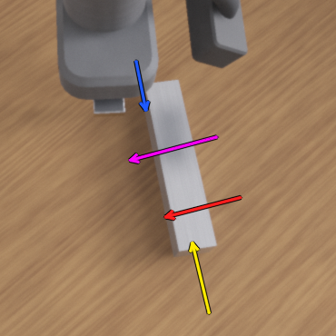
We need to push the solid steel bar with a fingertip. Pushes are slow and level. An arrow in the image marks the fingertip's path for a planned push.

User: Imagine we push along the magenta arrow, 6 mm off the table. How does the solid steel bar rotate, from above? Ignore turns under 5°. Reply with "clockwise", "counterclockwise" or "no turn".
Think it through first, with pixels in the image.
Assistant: The push goes from (216, 137) to (130, 160).
In the image, it goes mostly left.
The center of mass is at (176, 165).
The push's line passes above the center of mass.
Pushing left, above the center of mass, turns it counterclockwise.
Answer: counterclockwise
